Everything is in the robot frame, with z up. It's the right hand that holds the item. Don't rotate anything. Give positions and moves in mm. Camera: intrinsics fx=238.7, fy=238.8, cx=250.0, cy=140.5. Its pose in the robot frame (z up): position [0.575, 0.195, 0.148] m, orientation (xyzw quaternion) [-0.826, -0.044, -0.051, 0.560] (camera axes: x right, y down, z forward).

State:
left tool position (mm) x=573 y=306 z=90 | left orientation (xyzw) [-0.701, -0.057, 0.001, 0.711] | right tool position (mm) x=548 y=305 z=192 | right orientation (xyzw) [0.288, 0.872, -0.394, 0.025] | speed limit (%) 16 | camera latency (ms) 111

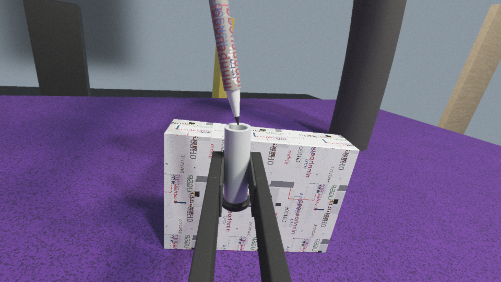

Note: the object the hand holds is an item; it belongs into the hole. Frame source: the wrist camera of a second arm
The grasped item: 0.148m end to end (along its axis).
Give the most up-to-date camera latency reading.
111 ms
